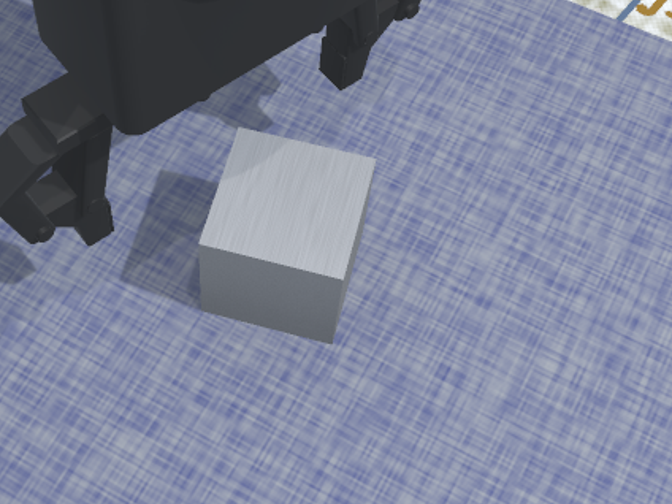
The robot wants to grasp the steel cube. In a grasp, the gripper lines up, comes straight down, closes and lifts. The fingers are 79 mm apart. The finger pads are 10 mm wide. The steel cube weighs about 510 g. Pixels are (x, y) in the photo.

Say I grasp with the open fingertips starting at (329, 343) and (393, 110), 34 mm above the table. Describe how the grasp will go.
It's held firmly, and lifts cleanly.
